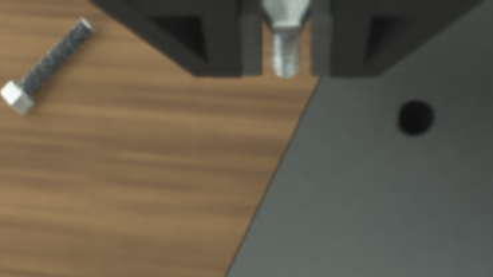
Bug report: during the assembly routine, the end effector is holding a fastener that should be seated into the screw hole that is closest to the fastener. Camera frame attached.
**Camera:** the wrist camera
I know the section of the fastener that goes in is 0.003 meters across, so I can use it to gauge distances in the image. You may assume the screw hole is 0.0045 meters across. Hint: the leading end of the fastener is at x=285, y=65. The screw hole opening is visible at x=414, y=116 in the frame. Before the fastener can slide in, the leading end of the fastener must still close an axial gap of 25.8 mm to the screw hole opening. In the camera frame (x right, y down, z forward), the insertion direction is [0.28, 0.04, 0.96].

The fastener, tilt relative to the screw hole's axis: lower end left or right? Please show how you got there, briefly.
Lower end at x=285, y=65
10 mm back along its center line: x=285, y=29
If it were straight, that would be at x=258, y=41
The difference has a component of 25.8 px right
At about 9.25 px/mm, that's 25.8 / 9.25 = 2.8 mm
Its rear end leans asin(2.8 / 10) = 16° that way, so its lower end points left
Answer: Left

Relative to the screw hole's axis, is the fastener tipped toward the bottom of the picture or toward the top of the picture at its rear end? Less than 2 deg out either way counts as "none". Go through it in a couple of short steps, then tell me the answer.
Lower end at x=285, y=65
10 mm back along its center line: x=285, y=29
If it were straight, that would be at x=258, y=41
The difference has a component of 11.0 px toward the top of the picture
At about 9.52 px/mm, that's 11.0 / 9.52 = 1.2 mm
Its rear end leans asin(1.2 / 10) = 7° that way, so its lower end points toward the bottom of the picture
Answer: Up

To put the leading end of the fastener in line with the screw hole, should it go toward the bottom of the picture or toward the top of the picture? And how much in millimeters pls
Down, 0.8 mm
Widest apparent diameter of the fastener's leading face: 27 px
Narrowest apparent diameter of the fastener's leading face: 26 px
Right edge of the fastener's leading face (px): x=299, y=65
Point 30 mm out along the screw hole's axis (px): x=360, y=56
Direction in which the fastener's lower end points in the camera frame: [0.00, 0.16, 0.99]
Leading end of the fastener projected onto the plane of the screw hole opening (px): x=341, y=115
